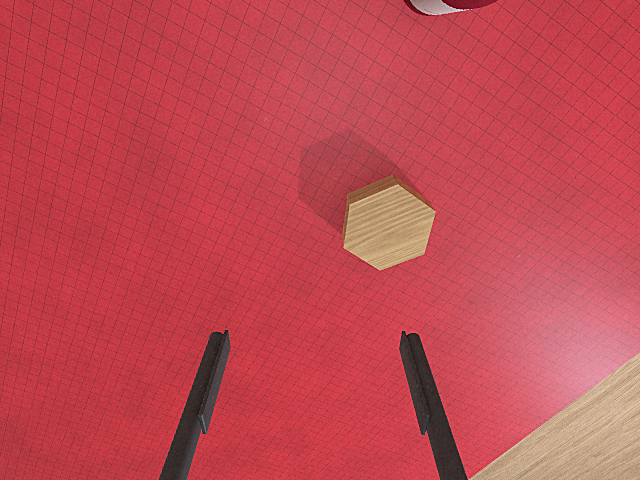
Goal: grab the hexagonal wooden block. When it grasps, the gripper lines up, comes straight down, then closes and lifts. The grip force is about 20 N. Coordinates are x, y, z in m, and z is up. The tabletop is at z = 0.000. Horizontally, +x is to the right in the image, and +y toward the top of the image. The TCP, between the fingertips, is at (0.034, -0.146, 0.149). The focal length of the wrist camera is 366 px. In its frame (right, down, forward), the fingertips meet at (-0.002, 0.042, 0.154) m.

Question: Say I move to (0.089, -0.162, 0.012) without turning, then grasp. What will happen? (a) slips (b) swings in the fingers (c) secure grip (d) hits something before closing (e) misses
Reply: c
